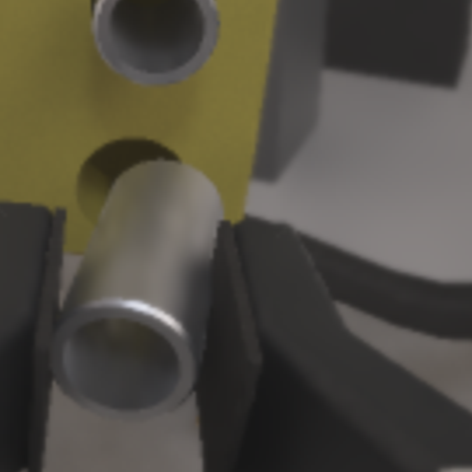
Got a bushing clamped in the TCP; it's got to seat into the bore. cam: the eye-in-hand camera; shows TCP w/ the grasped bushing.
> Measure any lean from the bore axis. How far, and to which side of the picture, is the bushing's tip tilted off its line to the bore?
10° to the right

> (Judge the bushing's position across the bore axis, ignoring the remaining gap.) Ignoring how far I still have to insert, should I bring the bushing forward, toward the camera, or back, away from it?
I should bring it back.

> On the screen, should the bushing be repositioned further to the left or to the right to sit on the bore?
It should be repositioned further to the left.
